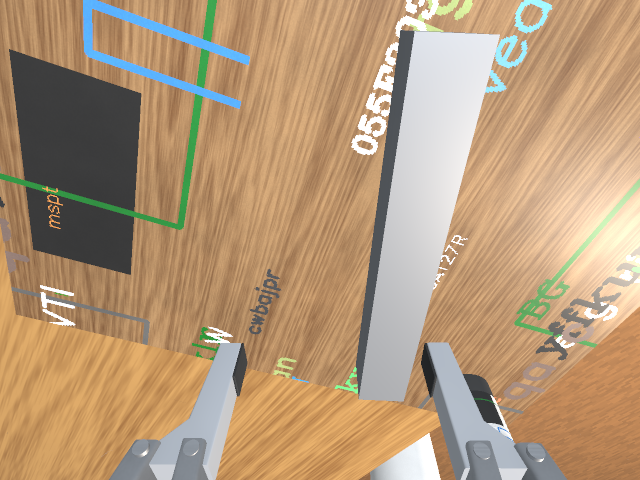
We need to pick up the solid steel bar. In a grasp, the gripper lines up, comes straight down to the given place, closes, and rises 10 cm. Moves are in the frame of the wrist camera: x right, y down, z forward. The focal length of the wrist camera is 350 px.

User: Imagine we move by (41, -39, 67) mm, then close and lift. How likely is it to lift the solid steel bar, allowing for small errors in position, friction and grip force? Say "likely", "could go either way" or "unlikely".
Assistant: could go either way
